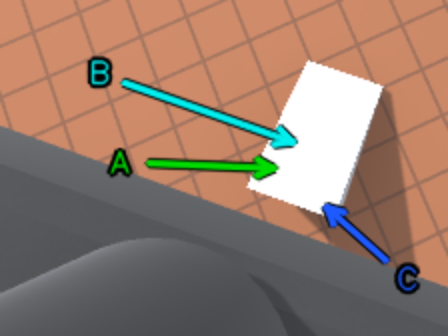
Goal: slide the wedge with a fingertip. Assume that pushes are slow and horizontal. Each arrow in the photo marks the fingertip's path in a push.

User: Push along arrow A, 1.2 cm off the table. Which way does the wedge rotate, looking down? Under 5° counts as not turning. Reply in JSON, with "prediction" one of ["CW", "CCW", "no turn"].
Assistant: {"prediction": "CCW"}
